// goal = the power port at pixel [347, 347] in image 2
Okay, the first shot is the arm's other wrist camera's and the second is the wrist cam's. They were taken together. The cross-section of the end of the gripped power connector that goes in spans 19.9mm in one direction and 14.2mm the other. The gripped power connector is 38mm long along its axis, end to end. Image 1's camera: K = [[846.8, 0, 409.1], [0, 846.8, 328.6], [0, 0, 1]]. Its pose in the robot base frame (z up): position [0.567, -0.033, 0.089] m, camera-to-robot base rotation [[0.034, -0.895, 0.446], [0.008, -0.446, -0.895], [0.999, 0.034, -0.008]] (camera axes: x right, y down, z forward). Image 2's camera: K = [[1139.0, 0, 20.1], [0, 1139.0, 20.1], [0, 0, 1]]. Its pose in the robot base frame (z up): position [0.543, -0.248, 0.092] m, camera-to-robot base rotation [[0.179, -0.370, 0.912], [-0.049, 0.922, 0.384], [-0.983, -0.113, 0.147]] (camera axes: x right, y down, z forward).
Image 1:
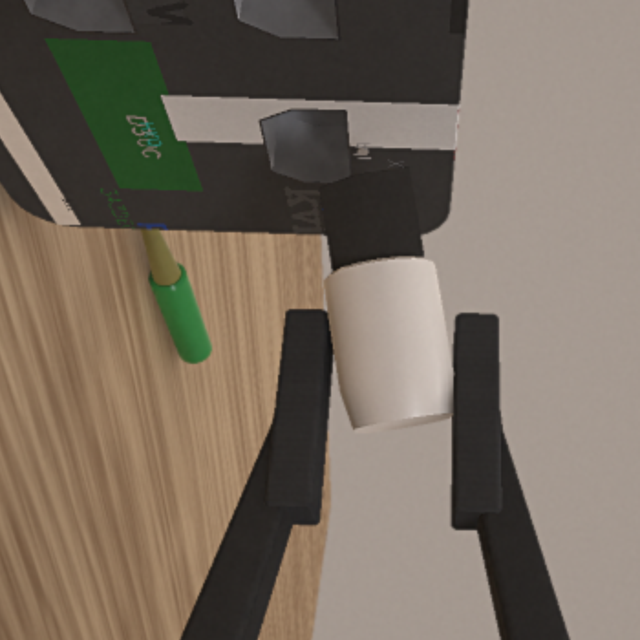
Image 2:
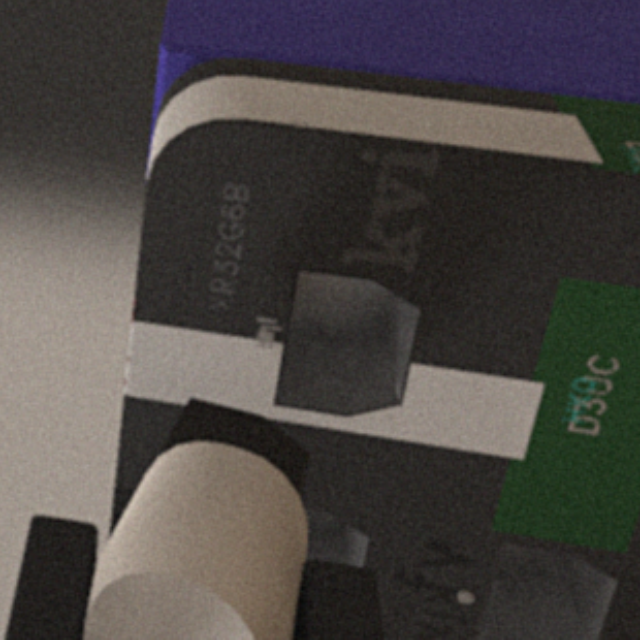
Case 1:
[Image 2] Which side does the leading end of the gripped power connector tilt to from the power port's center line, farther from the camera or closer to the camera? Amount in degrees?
farther, 18.2°
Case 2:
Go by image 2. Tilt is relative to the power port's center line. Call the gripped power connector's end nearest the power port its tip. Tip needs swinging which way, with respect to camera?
Toward the camera.
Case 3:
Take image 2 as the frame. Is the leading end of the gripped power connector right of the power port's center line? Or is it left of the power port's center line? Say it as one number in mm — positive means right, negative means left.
-14
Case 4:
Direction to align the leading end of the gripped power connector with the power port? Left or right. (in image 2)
right
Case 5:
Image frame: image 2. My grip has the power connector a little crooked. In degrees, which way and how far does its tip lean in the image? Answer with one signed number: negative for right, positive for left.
-8.3°
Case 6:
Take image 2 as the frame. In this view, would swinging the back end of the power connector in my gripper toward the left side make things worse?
Yes
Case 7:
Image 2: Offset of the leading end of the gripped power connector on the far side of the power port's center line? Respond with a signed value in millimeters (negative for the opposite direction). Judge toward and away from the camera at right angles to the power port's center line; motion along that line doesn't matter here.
8
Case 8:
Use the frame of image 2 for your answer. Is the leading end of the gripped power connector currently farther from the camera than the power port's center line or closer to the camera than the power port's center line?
farther
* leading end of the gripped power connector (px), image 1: [366, 194]
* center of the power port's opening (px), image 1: [307, 148]
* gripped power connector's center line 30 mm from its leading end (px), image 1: [395, 373]
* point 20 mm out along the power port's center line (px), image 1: [297, 240]
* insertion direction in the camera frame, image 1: [0.03, -0.89, 0.45]
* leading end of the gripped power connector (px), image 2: [240, 492]
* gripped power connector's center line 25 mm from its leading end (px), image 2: [196, 610]
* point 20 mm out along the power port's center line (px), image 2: [363, 463]
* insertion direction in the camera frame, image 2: [0.18, -0.37, 0.91]
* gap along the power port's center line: 17 mm
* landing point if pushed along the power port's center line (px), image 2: [240, 395]
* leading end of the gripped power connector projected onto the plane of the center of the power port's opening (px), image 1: [371, 113]
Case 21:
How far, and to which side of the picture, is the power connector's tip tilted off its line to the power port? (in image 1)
13.4° to the left
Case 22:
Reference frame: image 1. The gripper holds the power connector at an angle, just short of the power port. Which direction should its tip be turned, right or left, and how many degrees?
Right, 13.4 degrees
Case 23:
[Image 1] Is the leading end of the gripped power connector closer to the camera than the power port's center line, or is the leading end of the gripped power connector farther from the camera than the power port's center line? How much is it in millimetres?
closer, 11 mm
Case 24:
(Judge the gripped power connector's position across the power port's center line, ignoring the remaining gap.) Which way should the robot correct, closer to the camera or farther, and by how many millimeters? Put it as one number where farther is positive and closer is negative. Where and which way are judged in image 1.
+11 mm
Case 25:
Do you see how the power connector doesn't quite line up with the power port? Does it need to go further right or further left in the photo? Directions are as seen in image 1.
It needs to go further left.
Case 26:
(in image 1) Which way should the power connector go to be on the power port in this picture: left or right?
left
